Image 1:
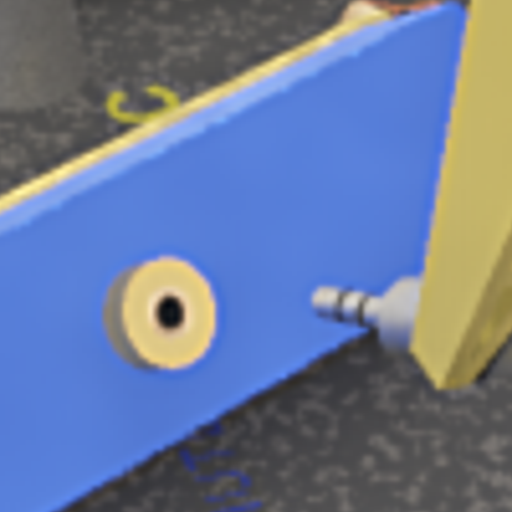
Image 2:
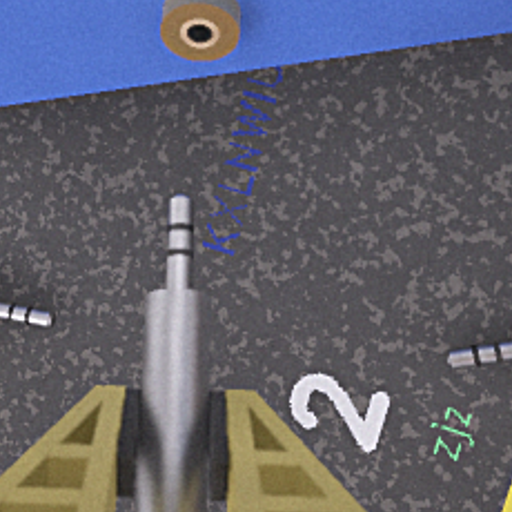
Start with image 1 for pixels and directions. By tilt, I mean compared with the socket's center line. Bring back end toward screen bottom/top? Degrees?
Toward screen top, 14°
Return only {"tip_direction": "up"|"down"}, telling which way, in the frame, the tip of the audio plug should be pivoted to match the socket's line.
{"tip_direction": "down"}
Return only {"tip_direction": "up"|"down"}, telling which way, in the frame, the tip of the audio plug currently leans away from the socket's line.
{"tip_direction": "up"}
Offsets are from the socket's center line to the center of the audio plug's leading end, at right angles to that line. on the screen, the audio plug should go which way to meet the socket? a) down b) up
b
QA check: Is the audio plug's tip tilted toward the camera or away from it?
The tip is tilted 3° toward the camera.
